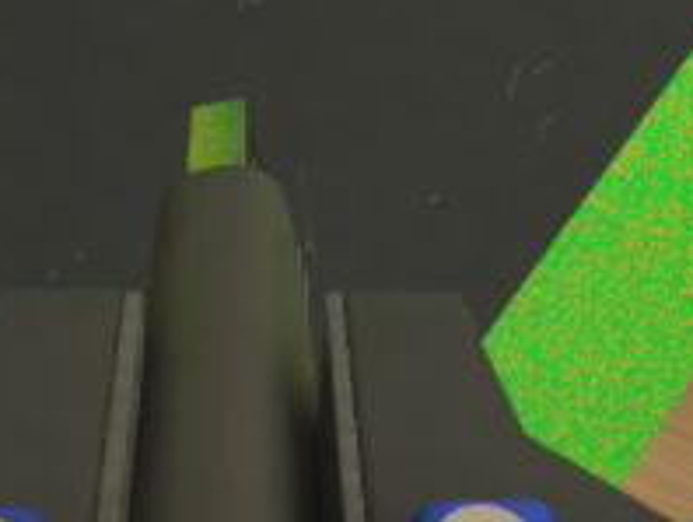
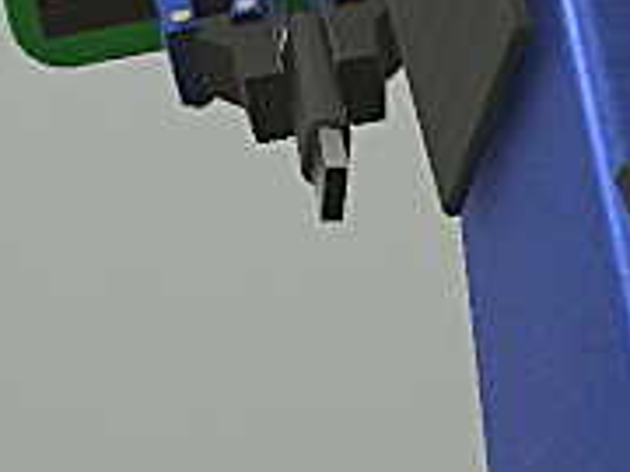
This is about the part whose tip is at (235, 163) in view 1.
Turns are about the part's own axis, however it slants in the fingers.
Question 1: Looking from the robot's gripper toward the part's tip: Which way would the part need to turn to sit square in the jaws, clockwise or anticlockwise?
Clockwise
